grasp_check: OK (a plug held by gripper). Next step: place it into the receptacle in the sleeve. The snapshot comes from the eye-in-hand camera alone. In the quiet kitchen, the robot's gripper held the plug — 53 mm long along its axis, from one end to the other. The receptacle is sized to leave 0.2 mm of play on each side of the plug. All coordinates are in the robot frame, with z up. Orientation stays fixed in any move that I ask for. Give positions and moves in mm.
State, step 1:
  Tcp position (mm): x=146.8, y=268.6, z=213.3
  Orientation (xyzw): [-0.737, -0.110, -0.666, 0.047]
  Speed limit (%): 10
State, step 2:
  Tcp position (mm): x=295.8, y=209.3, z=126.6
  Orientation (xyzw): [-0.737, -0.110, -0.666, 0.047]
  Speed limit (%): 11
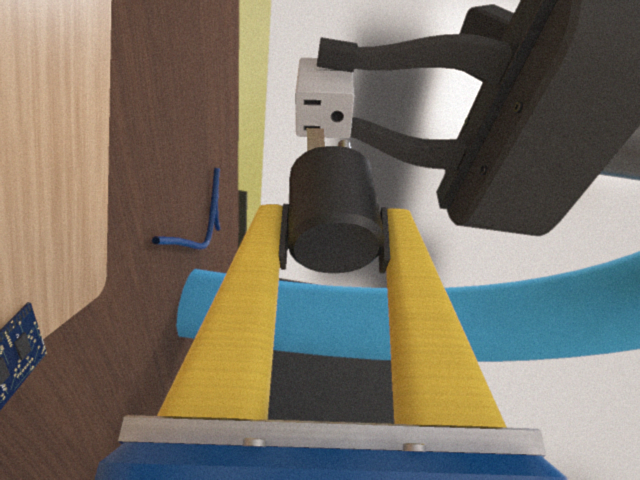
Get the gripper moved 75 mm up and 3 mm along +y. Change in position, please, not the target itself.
x=0.0, y=3.0, z=75.0
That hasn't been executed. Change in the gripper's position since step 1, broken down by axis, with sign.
x=149.0, y=-59.3, z=-86.7
